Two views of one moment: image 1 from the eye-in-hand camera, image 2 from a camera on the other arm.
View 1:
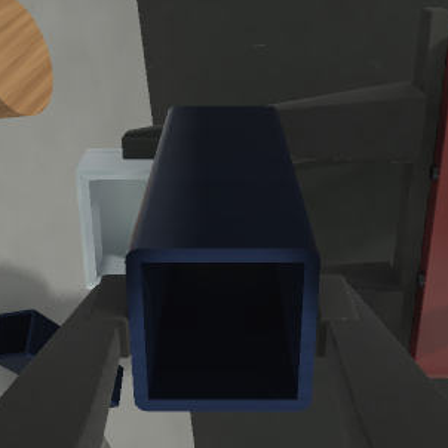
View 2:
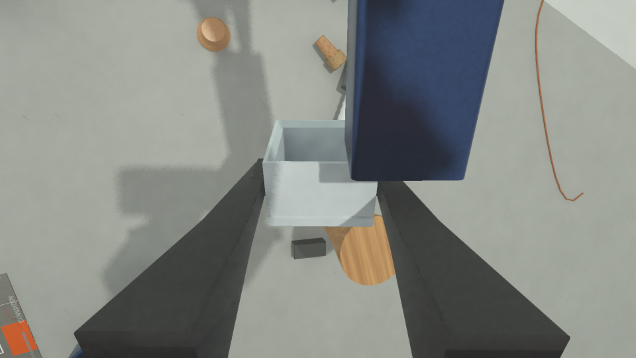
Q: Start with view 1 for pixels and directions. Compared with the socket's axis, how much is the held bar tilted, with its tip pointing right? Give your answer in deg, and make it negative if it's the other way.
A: 2

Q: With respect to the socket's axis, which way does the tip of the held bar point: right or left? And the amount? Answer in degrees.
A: 2 deg right

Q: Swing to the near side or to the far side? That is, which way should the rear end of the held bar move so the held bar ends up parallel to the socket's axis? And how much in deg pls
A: 1 deg to the near side

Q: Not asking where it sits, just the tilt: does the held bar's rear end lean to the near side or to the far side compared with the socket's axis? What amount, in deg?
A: 1 deg to the far side

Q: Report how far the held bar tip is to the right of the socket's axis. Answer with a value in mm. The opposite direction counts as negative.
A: 22.0

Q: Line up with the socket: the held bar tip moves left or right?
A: Left

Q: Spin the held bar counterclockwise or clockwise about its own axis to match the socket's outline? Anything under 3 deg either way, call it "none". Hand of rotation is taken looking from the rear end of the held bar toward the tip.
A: none

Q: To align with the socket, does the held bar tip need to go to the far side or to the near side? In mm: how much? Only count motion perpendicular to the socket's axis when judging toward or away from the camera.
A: 24.2 mm to the far side

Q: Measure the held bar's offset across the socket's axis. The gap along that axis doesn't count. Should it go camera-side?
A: No.

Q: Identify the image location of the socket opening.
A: (143, 231)

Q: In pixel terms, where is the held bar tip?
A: (222, 160)

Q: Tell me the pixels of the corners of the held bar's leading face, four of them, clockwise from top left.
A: (167, 105), (277, 105), (274, 210), (170, 210)

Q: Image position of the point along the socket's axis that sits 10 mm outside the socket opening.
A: (141, 243)

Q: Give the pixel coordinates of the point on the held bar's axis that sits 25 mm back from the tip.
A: (222, 187)

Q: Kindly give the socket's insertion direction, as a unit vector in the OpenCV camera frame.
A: [-0.03, -0.45, 0.89]

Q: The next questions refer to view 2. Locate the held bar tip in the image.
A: (397, 156)

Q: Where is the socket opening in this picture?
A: (321, 138)

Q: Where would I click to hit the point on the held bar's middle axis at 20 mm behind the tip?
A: (404, 88)

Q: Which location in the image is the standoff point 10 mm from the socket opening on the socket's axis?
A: (321, 112)

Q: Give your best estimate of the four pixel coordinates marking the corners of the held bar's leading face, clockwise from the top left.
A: (344, 137), (433, 136), (467, 180), (350, 181)

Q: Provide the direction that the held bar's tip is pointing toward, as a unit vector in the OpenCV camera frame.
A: [0.02, 0.87, 0.48]

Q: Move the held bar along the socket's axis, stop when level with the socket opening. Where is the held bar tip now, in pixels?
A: (395, 171)

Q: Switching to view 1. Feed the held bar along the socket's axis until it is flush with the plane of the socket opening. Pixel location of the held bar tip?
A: (222, 155)

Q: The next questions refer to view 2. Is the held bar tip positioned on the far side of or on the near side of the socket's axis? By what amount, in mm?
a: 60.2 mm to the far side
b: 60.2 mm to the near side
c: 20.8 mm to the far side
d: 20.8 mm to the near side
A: d

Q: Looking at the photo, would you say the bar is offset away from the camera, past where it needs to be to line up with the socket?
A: No
